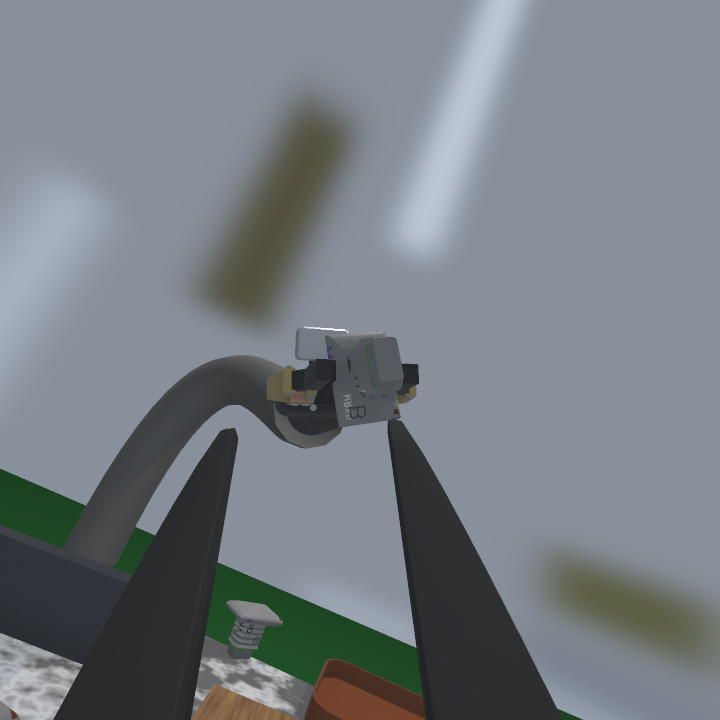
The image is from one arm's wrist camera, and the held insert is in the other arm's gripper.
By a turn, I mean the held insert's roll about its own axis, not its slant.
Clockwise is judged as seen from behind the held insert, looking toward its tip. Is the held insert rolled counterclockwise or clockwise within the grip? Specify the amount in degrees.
Clockwise, 9°

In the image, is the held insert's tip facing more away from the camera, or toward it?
Toward

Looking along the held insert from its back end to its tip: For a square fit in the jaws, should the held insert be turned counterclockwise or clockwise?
Counterclockwise

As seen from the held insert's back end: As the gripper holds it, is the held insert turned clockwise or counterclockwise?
Clockwise
